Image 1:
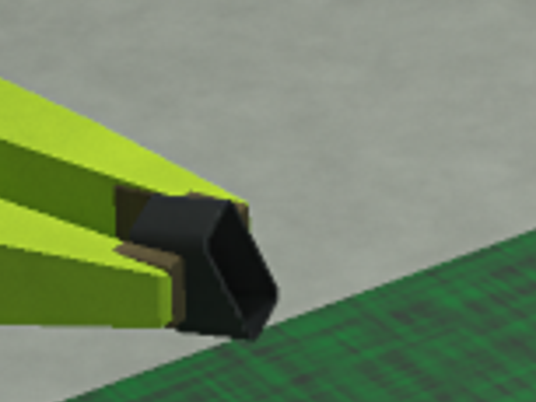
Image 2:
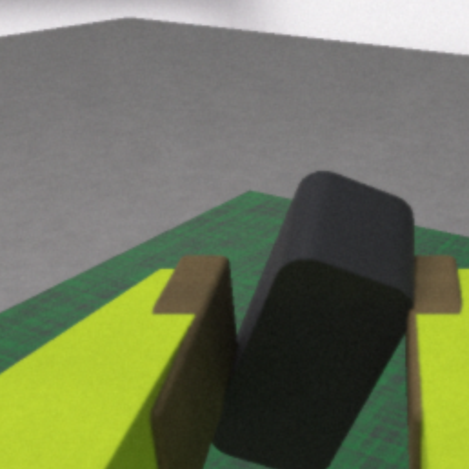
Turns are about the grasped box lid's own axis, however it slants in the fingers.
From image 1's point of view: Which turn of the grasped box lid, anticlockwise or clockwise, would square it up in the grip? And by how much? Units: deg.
clockwise, 23°

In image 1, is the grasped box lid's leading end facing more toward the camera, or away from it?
toward

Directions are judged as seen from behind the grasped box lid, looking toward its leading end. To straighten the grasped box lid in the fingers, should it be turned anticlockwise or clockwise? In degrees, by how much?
anticlockwise, 23°

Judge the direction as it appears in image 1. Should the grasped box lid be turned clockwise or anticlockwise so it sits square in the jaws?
clockwise

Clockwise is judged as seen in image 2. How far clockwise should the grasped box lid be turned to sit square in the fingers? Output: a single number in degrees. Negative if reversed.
-23
